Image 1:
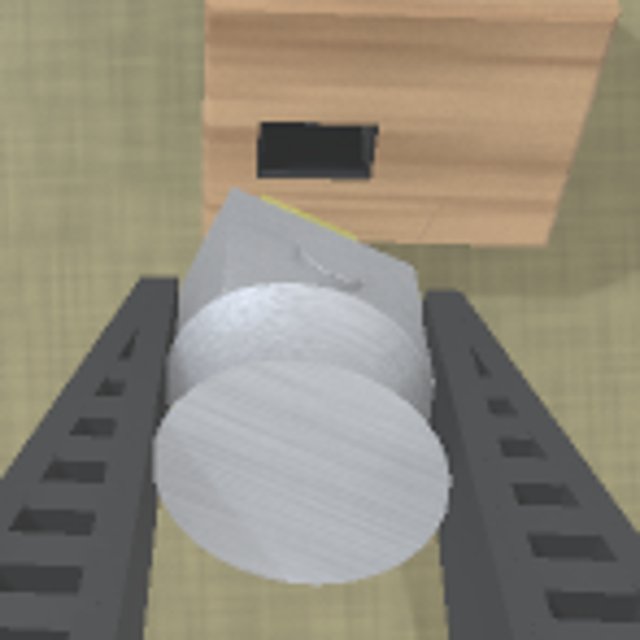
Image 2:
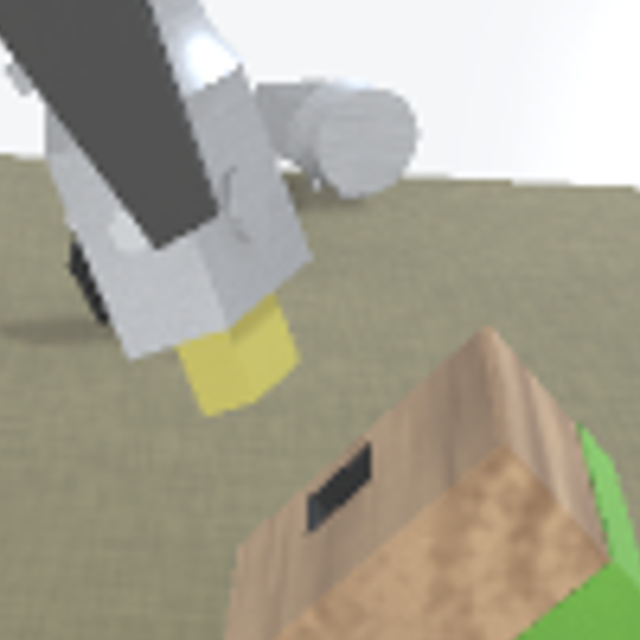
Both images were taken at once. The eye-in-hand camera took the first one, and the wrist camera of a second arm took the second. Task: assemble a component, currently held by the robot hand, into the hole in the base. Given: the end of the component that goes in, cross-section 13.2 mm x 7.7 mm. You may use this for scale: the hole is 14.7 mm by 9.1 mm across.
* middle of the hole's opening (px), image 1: [316, 151]
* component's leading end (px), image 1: [295, 237]
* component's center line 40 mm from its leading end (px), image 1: [300, 418]
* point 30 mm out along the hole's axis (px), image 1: [323, 323]
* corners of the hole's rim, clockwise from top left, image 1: [264, 125], [373, 128], [366, 176], [261, 173]
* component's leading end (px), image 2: [252, 389]
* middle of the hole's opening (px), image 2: [338, 489]
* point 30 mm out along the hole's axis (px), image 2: [174, 310]
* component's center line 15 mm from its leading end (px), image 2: [207, 273]
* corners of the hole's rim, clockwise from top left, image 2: [312, 495], [366, 447], [366, 483], [309, 532]
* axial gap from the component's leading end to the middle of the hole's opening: 16.0 mm
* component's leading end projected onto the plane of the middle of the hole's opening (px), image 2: [337, 482]
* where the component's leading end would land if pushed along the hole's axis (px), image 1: [293, 152]
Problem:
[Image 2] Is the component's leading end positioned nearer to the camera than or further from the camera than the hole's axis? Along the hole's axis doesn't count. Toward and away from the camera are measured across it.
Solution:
further
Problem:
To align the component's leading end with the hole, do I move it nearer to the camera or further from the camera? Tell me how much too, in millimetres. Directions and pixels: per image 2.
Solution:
nearer, 3.1 mm
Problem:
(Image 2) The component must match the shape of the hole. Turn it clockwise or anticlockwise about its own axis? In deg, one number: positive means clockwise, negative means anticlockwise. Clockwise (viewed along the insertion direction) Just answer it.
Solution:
-23
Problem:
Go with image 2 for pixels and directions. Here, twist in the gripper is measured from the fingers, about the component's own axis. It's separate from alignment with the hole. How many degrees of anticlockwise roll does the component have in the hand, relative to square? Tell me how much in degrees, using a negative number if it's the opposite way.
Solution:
-23
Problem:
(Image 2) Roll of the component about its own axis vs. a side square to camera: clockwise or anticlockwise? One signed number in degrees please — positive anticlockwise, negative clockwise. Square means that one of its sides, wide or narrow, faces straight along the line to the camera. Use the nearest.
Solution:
-32
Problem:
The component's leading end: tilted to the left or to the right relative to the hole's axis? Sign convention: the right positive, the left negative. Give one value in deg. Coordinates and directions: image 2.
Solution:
-21
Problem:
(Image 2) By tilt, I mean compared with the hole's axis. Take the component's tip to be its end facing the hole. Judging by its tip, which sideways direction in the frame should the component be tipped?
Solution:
Right
